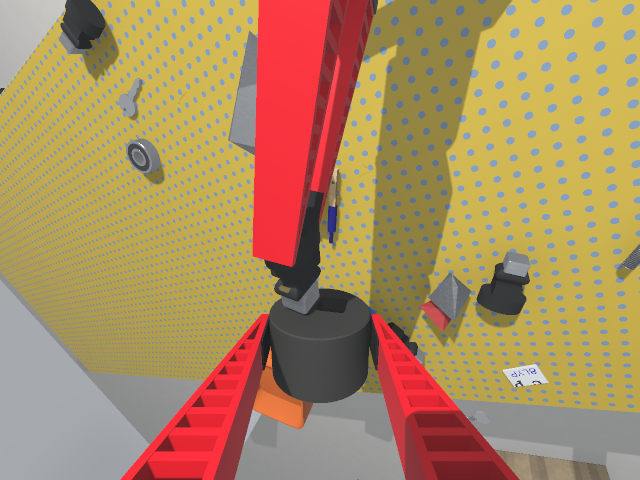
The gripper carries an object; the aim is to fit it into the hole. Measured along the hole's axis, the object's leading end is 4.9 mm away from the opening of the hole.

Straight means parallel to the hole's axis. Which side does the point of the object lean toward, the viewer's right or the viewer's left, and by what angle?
The viewer's right, 4°
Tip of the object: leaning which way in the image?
Right
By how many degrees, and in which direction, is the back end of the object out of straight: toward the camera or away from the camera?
19°, toward the camera
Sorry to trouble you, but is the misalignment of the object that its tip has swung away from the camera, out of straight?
Yes
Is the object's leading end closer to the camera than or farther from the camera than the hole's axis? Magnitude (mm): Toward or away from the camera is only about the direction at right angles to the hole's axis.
Closer, 4.2 mm
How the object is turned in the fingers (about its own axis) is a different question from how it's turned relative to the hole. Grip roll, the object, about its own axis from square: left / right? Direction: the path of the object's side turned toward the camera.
Left
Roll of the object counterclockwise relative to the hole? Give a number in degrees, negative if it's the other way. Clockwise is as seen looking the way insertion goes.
-17
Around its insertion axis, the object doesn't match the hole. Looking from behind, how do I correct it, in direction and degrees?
Counter-clockwise by 17°
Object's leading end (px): (301, 300)
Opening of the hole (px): (332, 304)
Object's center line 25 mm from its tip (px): (296, 266)
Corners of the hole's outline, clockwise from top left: (321, 296), (348, 299), (344, 313), (315, 310)
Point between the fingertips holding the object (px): (288, 246)
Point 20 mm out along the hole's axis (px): (332, 272)
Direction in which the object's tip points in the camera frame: [0.07, 0.81, 0.58]
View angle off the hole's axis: 62°
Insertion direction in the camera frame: [0.01, 0.96, 0.29]
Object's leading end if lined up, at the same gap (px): (332, 296)
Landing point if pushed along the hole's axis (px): (301, 308)
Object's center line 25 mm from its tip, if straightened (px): (300, 258)
